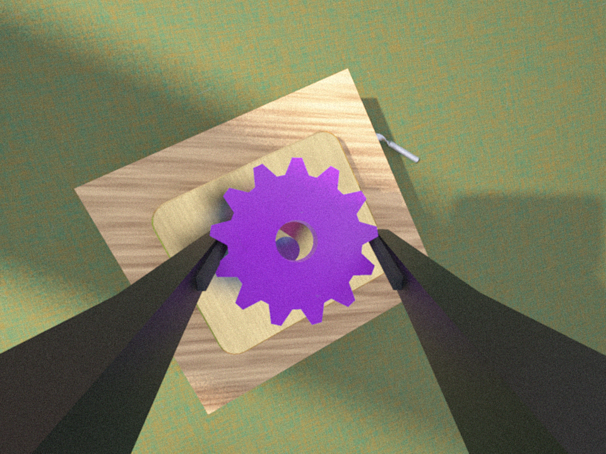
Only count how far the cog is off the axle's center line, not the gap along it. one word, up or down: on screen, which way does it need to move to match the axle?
down
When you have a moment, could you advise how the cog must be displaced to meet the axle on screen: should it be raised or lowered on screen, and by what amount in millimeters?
Lowered, 5 mm
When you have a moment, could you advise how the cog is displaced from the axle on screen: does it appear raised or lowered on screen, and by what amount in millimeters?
Raised, 5 mm
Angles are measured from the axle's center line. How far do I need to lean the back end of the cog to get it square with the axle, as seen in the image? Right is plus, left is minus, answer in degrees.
4°
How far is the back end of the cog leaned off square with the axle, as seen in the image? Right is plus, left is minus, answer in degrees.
-4°
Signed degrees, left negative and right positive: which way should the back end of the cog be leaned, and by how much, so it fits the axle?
+4°
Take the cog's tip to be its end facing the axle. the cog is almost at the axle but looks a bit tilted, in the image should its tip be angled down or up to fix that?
its tip should be angled up.
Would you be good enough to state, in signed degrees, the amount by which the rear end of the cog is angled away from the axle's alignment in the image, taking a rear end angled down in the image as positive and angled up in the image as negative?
-6°
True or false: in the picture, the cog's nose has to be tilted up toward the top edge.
True
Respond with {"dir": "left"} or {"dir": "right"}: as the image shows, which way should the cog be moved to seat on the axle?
{"dir": "left"}
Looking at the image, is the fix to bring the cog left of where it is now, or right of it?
The fix is to bring it left.
